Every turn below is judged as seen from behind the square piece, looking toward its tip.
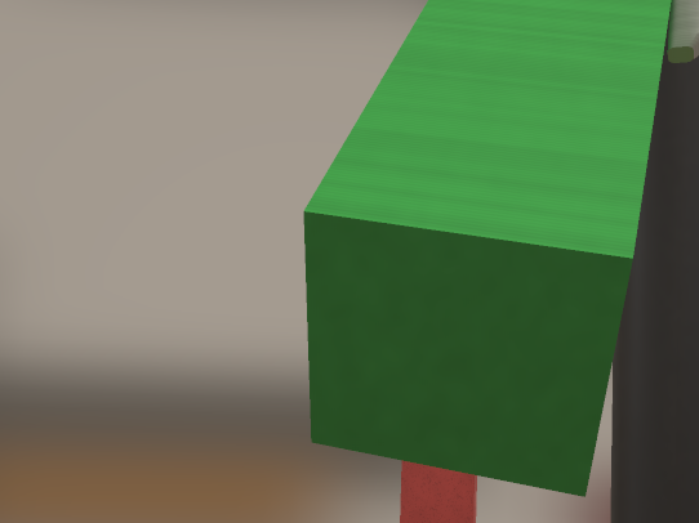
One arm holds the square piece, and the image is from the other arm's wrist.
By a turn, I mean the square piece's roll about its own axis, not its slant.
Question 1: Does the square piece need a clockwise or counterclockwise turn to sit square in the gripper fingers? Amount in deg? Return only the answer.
11.8° clockwise
